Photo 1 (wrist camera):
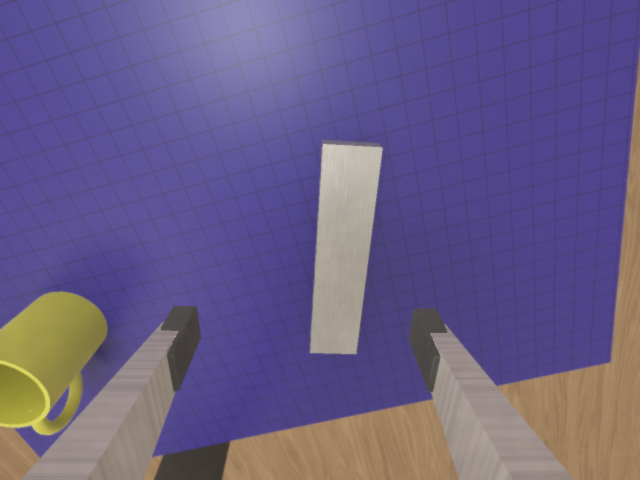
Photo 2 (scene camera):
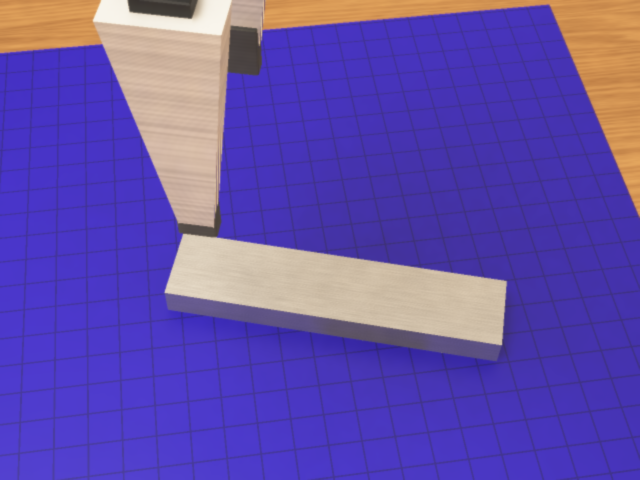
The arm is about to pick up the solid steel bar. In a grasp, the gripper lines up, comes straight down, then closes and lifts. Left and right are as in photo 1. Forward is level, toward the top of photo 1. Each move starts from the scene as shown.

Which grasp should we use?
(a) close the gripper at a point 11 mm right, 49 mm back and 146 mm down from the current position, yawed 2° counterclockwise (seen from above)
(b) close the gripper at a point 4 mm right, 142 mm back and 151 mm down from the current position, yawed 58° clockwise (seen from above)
(a)
